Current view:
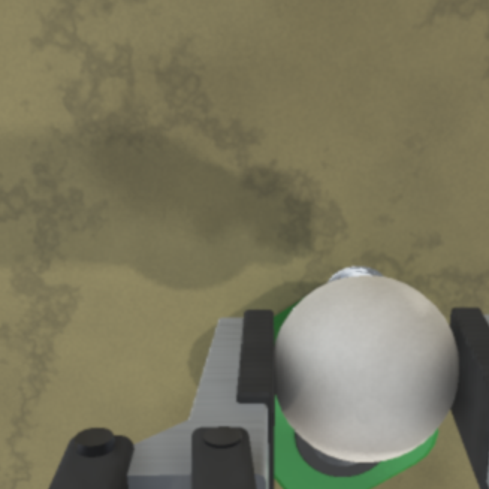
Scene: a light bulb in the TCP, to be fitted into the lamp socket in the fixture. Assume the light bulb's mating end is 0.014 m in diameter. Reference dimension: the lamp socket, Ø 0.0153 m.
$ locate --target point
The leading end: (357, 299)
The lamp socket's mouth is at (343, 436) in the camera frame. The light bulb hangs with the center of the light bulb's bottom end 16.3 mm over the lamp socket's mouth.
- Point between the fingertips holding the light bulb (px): (360, 352)
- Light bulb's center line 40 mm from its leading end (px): (367, 393)
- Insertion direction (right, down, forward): [0.01, -0.44, 0.90]
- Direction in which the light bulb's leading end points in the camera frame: [0.05, -0.44, 0.89]
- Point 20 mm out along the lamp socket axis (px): (349, 484)
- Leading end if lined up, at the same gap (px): (348, 474)
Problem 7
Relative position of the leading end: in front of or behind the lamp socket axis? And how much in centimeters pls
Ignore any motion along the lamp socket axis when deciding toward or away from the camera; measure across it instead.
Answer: In front, 3.8 cm
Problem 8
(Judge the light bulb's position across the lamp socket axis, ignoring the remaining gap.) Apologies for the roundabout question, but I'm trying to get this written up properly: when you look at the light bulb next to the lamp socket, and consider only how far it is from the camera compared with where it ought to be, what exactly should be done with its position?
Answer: Move it farther from the camera
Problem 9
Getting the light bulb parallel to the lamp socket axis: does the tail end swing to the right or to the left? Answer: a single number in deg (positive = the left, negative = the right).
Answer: -2
